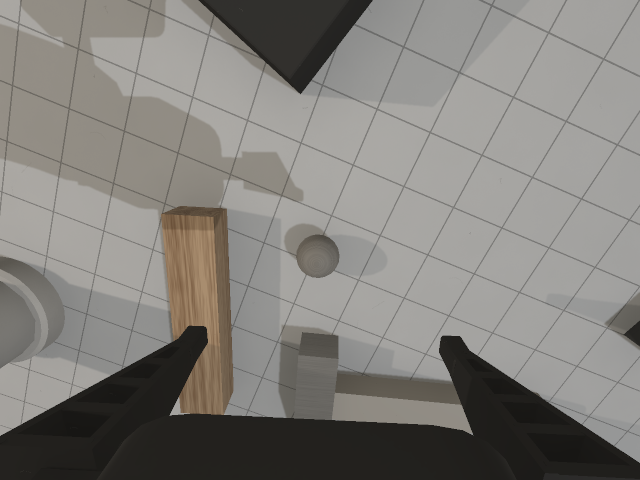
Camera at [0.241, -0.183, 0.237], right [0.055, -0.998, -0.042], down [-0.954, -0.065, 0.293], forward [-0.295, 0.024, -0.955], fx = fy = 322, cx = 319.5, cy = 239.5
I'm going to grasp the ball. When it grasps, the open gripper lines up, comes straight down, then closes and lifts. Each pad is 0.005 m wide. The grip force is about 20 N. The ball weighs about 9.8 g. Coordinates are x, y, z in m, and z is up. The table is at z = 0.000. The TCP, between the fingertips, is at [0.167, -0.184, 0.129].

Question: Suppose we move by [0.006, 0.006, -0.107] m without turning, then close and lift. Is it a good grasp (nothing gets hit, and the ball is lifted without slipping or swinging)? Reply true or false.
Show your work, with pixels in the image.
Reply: Open fingertips: [255, 239] and [383, 243]
Their height above the table: 0.021 m
Way in: clear.
The fingers overlap it by 0.006 m from their tips.
They meet a corner or a slope.
That's too steep for friction to hold.
Answer: false

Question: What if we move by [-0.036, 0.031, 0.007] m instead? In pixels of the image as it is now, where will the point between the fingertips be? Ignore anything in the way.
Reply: [240, 420]

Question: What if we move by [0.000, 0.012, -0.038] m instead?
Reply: [301, 293]
